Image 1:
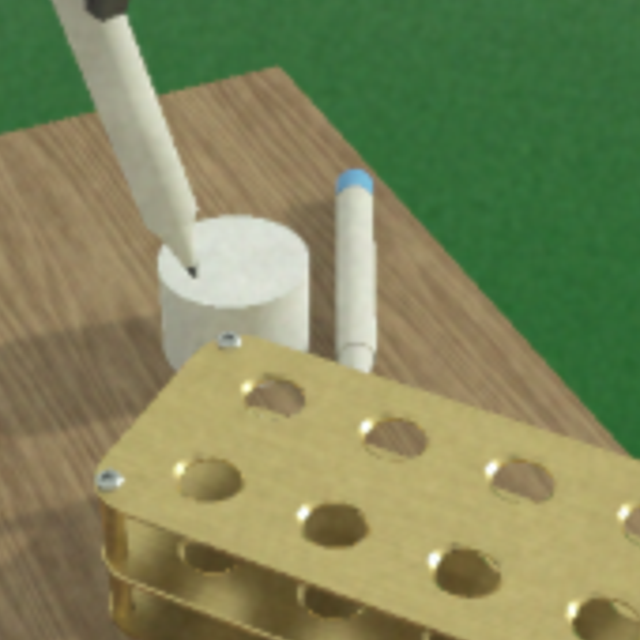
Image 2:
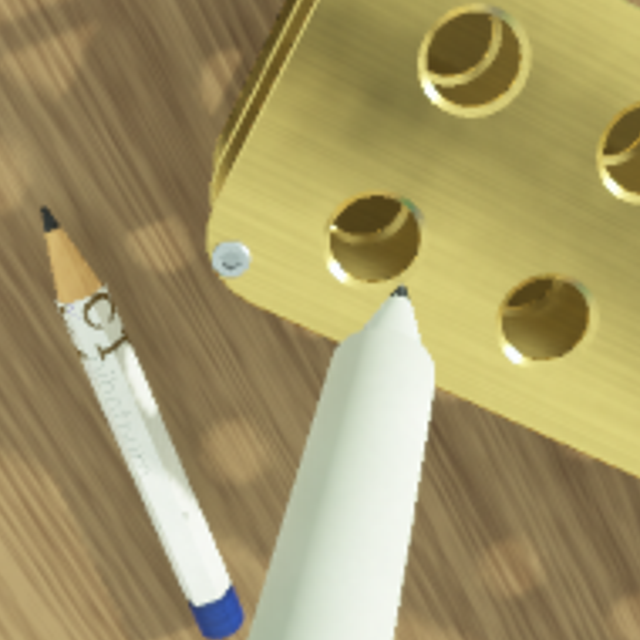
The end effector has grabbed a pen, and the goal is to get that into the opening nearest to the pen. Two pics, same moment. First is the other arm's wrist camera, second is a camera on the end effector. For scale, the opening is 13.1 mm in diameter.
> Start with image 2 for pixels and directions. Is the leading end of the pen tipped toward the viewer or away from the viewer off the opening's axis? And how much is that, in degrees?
Toward, 4°
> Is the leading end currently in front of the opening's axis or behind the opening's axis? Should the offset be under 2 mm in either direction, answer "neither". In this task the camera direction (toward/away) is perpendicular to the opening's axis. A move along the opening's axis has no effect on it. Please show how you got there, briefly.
Image 2: leading end at [402, 288], opening at [375, 241]
Image 1: leading end at [195, 277], opening at [210, 476]
Let g be the gap along the axis, d the offset away from image 2's camera, and s the offset to the right in image 2
s ≈ 1.4 mm
In image 2 it looks 5.7 mm out along the axis: 0.34 g + 0.94 d - 0.01 s = 5.7
In image 1 it looks 38.3 mm out along the axis: 0.72 g - 0.67 d + 0.15 s = 38.3
Solving: g = 43.8 mm, d = -9.8 mm
So: In front
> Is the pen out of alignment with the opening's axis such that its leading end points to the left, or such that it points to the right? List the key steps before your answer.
Leading end at [402, 288]
50 mm back along its center line: [326, 615]
If it were straight, that would be at [483, 542]
The difference has a component of 174.6 px to the left
At about 13.84 px/mm, that's 174.6 / 13.84 = 12.6 mm
Its rear end leans asin(12.6 / 50) = 15° that way, so its leading end points to the right
So: Right
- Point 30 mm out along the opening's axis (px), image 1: [204, 364]
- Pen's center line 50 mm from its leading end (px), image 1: [114, 73]
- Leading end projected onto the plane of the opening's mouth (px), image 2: [365, 176]
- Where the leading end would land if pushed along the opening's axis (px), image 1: [205, 445]
